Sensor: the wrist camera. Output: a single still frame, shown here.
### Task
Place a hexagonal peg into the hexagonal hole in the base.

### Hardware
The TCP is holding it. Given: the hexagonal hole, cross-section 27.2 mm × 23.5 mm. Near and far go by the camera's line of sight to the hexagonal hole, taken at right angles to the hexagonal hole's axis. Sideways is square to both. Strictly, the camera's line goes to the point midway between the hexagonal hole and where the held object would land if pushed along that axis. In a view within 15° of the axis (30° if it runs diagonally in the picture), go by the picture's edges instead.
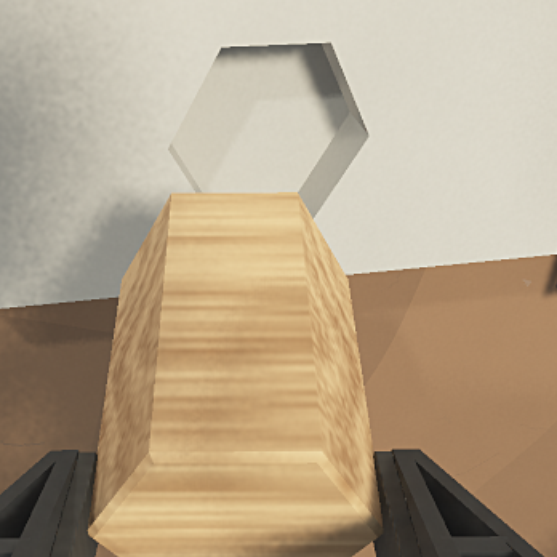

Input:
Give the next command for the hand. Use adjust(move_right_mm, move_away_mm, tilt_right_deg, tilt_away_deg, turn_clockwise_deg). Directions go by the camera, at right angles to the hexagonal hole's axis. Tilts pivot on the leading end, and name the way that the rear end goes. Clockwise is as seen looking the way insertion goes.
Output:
adjust(11.0, -2.0, 14, 0, 2)
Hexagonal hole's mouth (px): (271,142)
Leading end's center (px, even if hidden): (234,276)
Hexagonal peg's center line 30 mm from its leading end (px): (235,485)
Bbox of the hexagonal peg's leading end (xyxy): [133, 194, 335, 343]
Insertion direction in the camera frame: [-0.22, -0.70, 0.68]
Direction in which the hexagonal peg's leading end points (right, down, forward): [0.00, -0.78, 0.62]
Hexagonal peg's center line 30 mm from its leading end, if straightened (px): (306,457)
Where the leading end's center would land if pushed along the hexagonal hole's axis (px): (203,195)
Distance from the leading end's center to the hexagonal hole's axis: 11.2 mm
